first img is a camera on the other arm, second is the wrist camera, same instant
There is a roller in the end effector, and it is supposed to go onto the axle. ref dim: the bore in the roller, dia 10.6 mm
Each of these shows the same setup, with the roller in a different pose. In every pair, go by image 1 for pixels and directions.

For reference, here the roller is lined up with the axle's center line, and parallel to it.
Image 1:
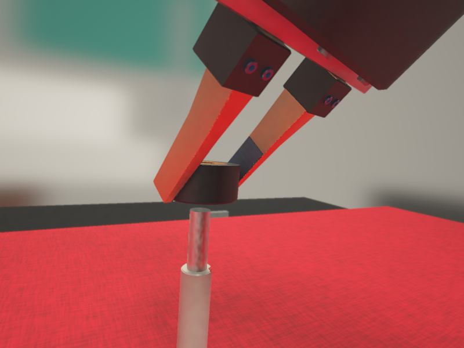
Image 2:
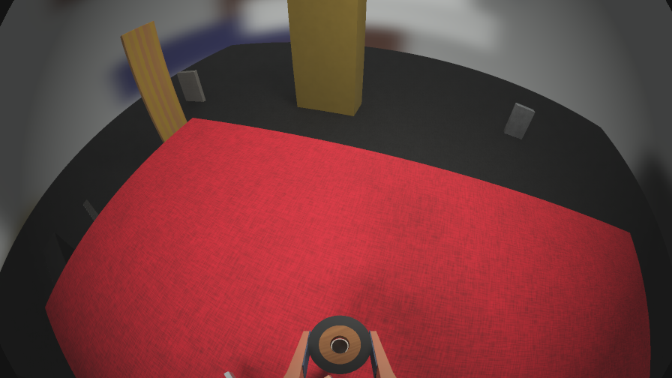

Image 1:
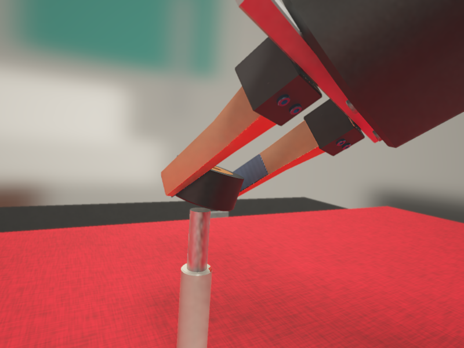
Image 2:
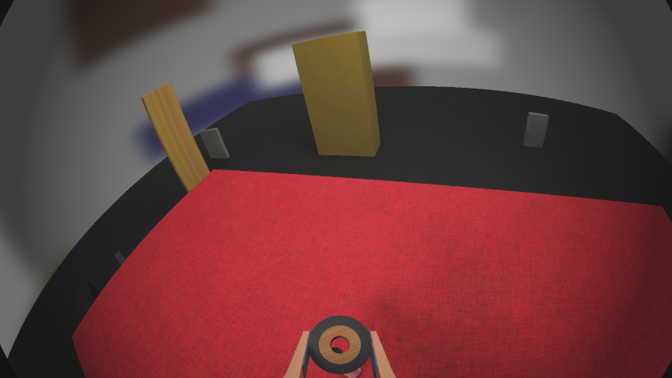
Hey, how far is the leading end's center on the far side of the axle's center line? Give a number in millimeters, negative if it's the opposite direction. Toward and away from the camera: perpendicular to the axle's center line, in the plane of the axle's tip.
+5.9
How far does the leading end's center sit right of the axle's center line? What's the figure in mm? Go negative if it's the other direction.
-0.4
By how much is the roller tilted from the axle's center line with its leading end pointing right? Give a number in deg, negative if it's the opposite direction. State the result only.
-15
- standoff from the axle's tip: 4.5 mm
